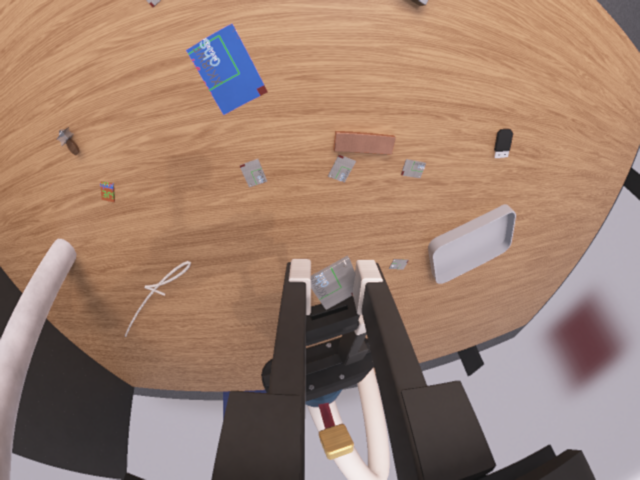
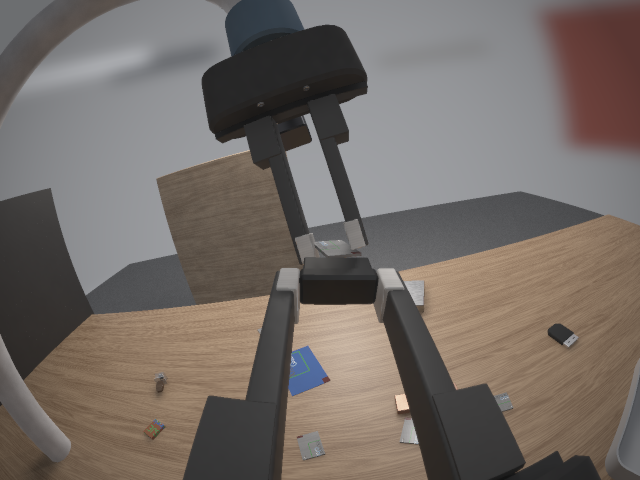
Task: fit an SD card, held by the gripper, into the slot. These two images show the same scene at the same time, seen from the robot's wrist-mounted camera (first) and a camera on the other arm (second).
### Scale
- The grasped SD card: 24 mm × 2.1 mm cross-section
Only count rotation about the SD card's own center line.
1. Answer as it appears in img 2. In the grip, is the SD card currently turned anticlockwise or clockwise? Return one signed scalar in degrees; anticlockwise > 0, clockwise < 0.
-22

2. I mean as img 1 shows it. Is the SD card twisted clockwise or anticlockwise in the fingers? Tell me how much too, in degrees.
22° anticlockwise
